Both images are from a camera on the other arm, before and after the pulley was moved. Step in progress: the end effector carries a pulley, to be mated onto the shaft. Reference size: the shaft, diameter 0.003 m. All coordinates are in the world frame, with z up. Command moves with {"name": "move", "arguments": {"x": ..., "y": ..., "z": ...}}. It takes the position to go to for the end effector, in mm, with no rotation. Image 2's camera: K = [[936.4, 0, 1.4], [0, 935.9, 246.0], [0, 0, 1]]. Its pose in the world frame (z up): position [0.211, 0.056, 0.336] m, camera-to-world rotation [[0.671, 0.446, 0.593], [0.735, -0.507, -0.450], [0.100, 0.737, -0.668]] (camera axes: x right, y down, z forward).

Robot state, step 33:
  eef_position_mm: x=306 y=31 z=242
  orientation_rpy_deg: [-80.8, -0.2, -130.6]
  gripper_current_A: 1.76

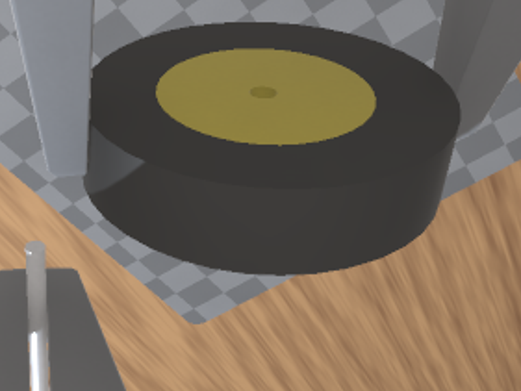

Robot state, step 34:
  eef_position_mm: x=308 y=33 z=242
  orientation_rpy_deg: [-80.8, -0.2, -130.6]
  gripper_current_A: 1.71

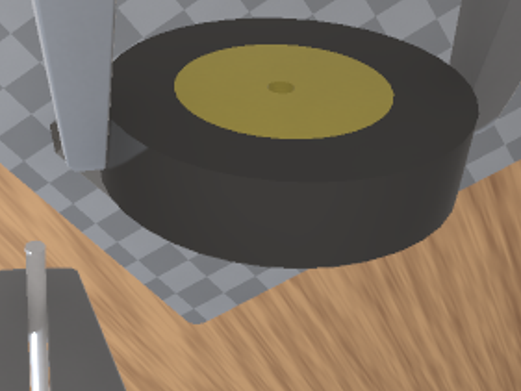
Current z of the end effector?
242

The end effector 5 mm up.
{"name": "move", "arguments": {"x": 308, "y": 33, "z": 247}}
